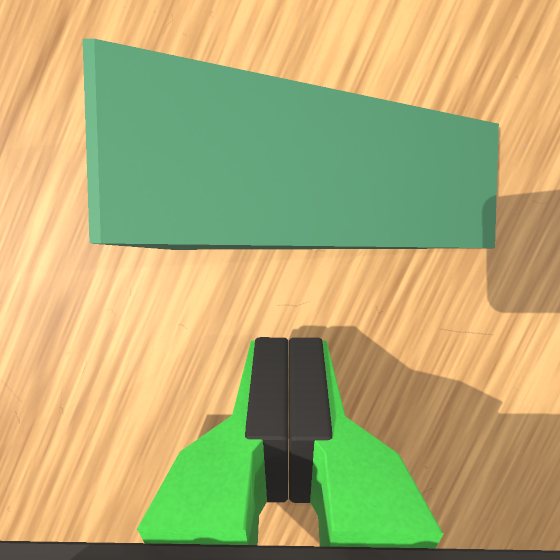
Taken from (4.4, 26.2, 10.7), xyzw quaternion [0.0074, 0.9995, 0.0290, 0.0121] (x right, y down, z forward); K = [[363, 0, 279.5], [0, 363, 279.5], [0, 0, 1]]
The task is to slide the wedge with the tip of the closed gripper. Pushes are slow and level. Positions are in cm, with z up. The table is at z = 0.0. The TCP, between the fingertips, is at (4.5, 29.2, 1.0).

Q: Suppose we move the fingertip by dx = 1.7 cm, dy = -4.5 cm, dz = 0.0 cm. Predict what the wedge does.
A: It slides, and turns clockwise by about 20° (seen from above).

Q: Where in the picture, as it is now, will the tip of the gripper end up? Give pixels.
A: (222, 205)

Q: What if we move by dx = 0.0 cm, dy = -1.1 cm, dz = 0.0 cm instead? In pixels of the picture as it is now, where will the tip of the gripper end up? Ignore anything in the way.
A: (288, 328)

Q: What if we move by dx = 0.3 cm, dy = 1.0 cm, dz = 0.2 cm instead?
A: (277, 408)
